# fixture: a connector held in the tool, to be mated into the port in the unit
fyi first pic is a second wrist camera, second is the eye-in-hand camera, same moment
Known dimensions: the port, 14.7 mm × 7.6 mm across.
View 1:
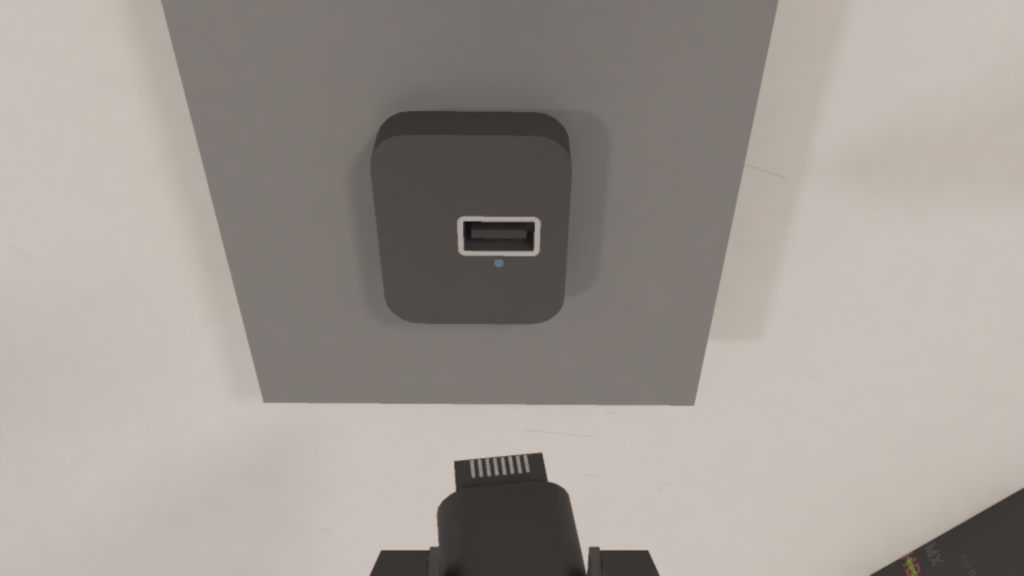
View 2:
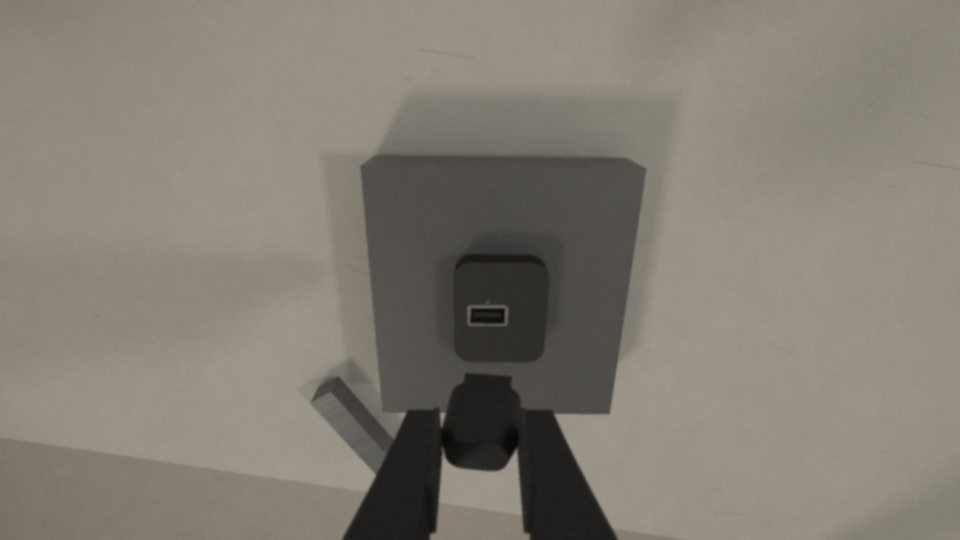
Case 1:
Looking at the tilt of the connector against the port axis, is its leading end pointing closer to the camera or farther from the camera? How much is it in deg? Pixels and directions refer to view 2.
2 deg closer

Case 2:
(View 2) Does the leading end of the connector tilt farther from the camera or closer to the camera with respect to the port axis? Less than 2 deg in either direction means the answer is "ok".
ok

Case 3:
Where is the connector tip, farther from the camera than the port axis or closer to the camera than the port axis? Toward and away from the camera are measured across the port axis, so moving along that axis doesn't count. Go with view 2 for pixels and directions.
Closer

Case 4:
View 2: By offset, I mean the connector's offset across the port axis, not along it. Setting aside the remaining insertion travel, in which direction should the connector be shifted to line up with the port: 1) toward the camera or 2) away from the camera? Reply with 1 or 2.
2

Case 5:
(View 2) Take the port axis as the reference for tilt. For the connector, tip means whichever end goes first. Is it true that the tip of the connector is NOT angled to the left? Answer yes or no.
yes

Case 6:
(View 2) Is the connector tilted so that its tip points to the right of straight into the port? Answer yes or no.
yes
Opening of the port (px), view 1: [498, 236]
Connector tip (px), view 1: [498, 470]
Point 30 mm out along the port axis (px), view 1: [496, 334]
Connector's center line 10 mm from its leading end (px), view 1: [505, 521]
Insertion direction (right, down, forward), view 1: [0.00, -0.63, 0.77]
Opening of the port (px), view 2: [487, 315]
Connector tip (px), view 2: [488, 383]
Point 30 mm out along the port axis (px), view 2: [488, 355]
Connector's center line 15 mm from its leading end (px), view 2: [482, 417]
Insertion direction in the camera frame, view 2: [0.00, -0.39, 0.92]
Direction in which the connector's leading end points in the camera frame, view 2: [0.12, -0.41, 0.90]
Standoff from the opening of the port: 55.1 mm
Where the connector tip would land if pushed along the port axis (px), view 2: [486, 301]
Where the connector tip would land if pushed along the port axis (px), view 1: [502, 262]
